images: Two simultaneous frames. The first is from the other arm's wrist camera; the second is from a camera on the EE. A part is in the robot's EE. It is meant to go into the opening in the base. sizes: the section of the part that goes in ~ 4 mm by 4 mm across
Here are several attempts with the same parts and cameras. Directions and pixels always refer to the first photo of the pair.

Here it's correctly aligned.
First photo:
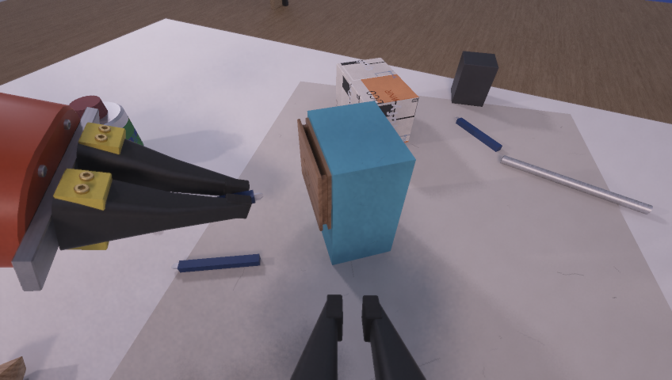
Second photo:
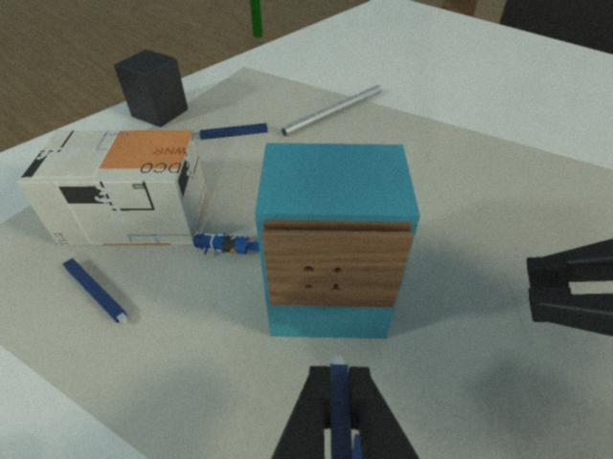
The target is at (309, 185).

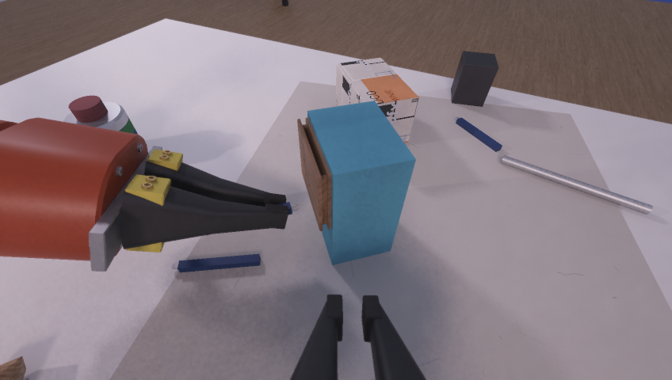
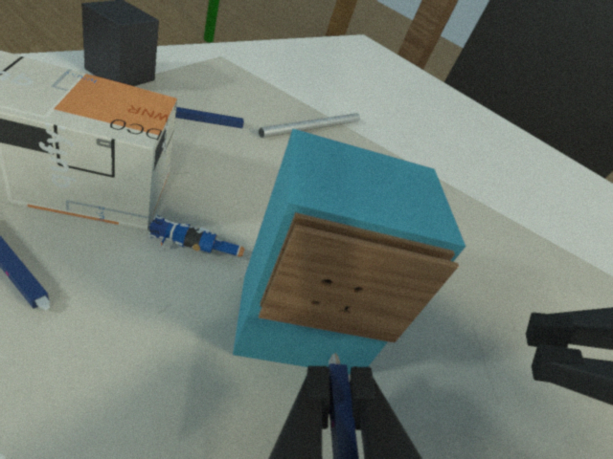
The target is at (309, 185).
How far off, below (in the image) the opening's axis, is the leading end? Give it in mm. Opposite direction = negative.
11.8

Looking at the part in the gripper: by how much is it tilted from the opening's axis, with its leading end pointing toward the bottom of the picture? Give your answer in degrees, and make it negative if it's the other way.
-2

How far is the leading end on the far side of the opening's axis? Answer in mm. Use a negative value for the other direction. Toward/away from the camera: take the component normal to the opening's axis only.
11.3

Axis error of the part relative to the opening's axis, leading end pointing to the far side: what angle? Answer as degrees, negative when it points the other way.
2
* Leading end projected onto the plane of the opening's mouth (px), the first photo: (310, 203)
